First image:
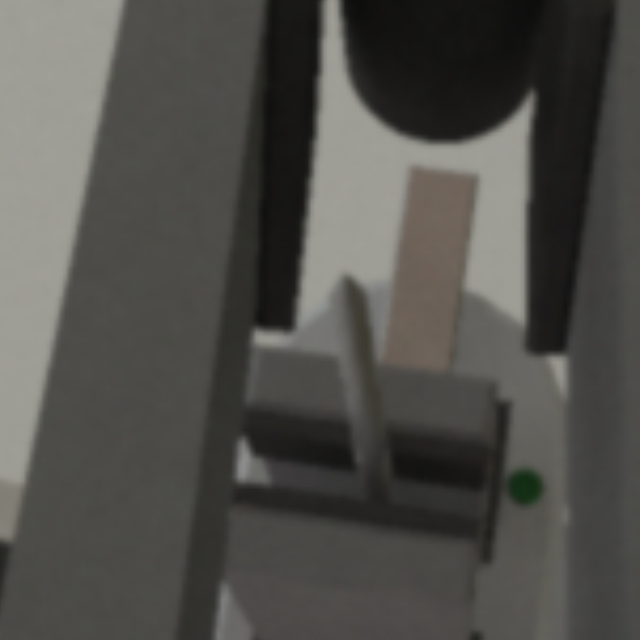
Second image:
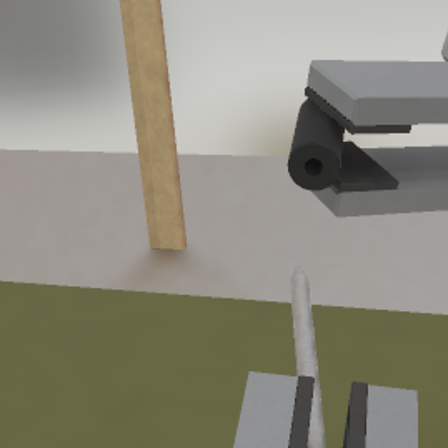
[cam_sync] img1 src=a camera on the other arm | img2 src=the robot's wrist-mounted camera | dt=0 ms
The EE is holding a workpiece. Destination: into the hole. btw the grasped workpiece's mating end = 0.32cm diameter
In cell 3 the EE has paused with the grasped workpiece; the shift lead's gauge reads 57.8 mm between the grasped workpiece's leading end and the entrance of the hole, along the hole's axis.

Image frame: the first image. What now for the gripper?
Tilt the workpiece's rear end 8 degrees farther from the camera, pivoting on its tip. Shift the workpiece 7.7 mm right and 1.1 mm closer to the camera. Then slide it straight in.
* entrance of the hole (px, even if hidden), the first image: [443, 50]
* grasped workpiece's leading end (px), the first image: [345, 275]
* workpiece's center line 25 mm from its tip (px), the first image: [361, 382]
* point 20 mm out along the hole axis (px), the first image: [442, 147]
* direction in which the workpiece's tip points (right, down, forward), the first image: [-0.07, -0.51, -0.86]
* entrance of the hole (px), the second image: [313, 167]
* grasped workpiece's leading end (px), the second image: [297, 265]
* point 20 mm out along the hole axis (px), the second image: [306, 207]
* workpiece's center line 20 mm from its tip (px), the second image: [304, 335]
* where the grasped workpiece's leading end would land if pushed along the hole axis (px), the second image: [319, 134]
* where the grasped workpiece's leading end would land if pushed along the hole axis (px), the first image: [312, 42]
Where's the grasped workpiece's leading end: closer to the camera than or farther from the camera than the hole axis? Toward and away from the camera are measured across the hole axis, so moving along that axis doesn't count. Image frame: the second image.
closer
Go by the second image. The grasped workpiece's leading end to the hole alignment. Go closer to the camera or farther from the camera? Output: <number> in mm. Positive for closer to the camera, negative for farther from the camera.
-7.7
